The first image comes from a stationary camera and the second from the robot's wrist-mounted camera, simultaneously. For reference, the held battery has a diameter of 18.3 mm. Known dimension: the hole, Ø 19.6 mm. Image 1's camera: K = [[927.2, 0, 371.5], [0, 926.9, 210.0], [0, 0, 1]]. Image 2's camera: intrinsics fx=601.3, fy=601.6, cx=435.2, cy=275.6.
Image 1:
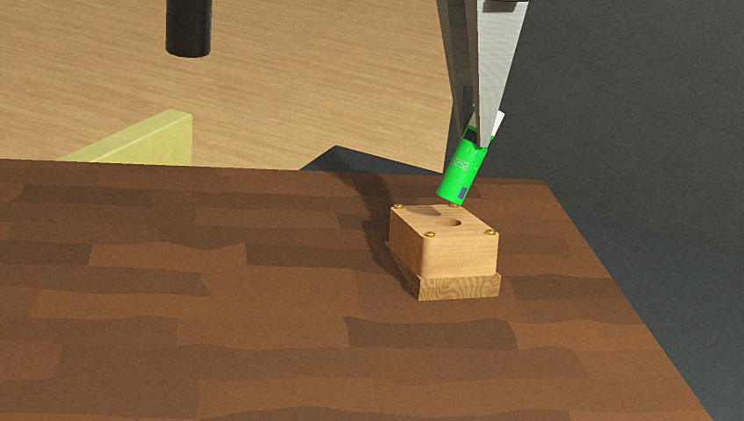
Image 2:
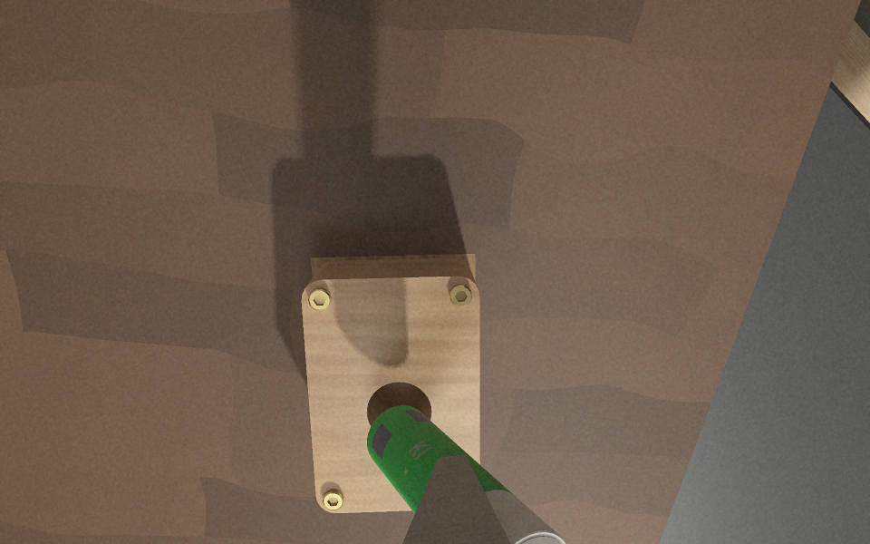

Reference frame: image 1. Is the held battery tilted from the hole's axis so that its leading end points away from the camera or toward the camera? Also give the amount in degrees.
12 deg toward
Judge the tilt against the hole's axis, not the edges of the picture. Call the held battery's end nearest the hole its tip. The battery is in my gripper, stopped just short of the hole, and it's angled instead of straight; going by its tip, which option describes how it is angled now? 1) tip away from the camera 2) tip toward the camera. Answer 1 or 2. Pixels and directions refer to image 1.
2
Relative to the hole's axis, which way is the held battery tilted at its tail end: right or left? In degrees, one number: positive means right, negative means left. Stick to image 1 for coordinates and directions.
21
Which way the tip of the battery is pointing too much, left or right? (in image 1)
It points too much to the left.
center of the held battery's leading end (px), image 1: [448, 199]
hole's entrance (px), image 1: [446, 222]
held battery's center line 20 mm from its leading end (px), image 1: [461, 171]
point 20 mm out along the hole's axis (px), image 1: [448, 192]
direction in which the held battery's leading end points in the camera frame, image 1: [-0.42, 0.90, 0.09]
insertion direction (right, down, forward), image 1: [-0.05, 0.96, 0.26]
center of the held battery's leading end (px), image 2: [397, 436]
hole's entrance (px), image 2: [399, 412]
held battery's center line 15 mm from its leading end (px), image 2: [419, 459]
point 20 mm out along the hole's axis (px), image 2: [397, 445]
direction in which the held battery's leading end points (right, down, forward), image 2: [-0.43, -0.16, 0.89]
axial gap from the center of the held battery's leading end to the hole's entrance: 15 mm
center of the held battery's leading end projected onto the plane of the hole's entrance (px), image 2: [399, 411]
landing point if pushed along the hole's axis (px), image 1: [446, 222]
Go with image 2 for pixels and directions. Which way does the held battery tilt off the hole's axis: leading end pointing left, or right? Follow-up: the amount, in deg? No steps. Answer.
24 deg left
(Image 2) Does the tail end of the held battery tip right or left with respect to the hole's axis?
right
